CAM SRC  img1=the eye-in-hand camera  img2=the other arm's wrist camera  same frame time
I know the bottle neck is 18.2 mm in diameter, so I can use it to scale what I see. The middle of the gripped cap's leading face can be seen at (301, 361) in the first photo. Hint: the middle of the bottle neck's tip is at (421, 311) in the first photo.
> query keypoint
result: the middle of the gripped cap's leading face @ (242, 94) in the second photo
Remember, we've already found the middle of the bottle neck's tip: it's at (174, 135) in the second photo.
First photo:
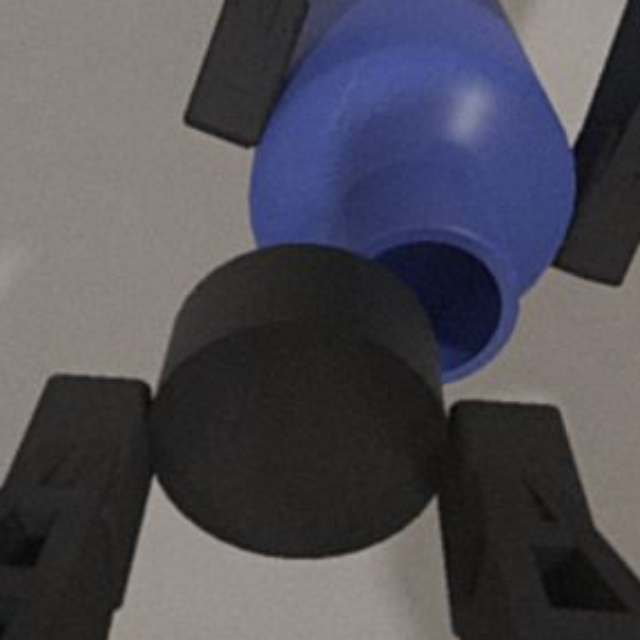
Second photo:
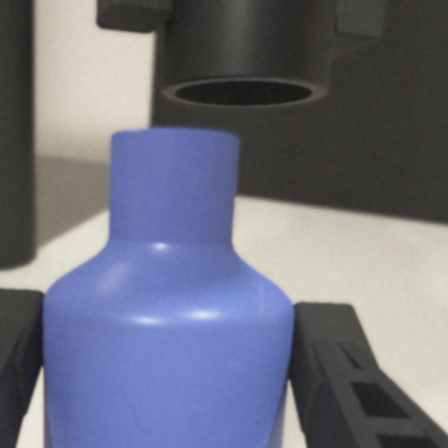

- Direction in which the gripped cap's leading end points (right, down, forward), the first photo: [0.10, -0.57, 0.82]
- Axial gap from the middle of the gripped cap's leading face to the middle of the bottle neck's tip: 6.7 mm
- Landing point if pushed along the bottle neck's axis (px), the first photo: (303, 322)
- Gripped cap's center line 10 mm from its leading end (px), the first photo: (297, 427)

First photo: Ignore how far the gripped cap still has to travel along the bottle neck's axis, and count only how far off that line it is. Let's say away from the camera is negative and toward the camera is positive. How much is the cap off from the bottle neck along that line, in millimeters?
-0.7 mm

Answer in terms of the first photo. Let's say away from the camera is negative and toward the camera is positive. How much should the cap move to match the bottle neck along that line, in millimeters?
+0.7 mm
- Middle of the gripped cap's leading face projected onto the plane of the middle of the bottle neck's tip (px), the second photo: (239, 141)
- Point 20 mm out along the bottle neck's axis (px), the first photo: (437, 442)
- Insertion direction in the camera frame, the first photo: [0.10, -0.57, 0.82]
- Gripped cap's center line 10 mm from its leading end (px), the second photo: (246, 22)
